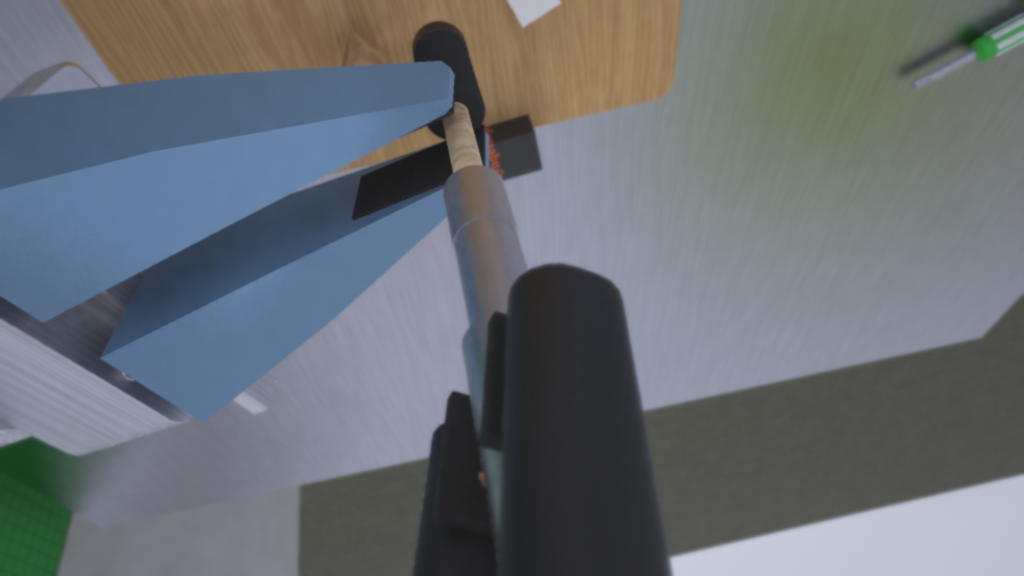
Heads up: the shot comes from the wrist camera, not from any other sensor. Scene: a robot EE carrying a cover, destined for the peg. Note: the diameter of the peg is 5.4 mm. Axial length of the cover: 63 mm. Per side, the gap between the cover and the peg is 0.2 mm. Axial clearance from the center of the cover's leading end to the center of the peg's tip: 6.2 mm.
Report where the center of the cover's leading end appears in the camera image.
(473, 190)
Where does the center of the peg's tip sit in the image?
(468, 170)
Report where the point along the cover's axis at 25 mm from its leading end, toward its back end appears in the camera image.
(498, 292)
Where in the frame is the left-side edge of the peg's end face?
(453, 173)
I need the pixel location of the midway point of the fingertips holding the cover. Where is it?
(517, 370)
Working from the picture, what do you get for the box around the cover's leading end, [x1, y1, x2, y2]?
[443, 163, 504, 215]
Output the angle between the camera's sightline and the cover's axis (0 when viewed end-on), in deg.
36°
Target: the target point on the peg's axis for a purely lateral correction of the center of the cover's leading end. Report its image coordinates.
(473, 190)
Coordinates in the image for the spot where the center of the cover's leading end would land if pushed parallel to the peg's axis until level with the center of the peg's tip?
(469, 170)
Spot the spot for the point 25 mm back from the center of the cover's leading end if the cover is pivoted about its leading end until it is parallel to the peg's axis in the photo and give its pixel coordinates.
(498, 292)
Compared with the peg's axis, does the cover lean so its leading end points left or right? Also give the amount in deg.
0°
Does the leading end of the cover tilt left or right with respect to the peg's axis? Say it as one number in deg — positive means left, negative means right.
0
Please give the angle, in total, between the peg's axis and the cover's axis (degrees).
0°
